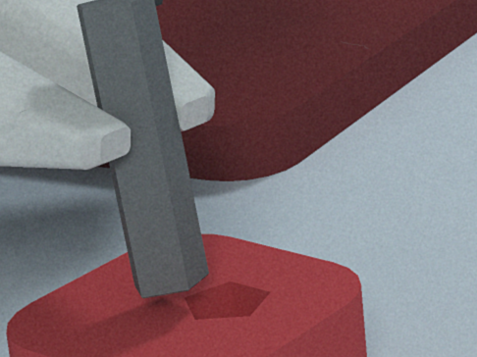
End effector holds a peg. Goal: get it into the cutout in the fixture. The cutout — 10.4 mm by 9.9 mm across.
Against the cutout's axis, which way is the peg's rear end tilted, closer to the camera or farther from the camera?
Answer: farther
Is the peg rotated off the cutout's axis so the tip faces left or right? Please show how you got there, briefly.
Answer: Tip at (170, 285)
30 mm back along its center line: (120, 39)
If it were straight, that would be at (142, 44)
The difference has a component of 22.9 px left
At about 8.85 px/mm, that's 22.9 / 8.85 = 2.6 mm
Its rear end leans asin(2.6 / 30) = 5° that way, so its tip points right
So: right
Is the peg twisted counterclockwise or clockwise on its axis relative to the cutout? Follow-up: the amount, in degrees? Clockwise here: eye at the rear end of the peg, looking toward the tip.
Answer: 0°
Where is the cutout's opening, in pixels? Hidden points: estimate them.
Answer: (226, 301)
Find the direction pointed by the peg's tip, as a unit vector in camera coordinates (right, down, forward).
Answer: [0.17, 0.97, 0.15]
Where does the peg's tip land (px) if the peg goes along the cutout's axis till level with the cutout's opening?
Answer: (172, 307)
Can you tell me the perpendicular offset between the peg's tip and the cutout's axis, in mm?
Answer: 6.3
